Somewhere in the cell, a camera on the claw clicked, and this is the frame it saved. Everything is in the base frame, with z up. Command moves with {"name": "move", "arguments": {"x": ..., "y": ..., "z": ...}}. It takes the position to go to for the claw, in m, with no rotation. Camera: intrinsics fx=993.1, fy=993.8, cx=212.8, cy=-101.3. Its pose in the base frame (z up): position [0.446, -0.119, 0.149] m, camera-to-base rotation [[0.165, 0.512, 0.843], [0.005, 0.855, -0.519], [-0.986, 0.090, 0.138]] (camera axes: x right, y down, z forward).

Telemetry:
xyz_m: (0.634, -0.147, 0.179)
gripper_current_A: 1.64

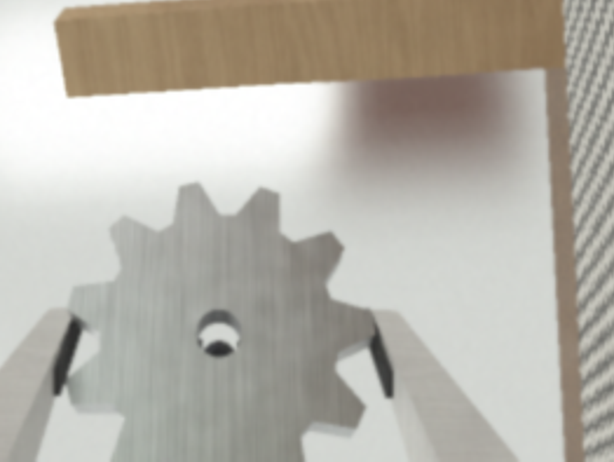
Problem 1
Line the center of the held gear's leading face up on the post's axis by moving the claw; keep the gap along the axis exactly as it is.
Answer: {"name": "move", "arguments": {"x": 0.634, "y": -0.147, "z": 0.179}}
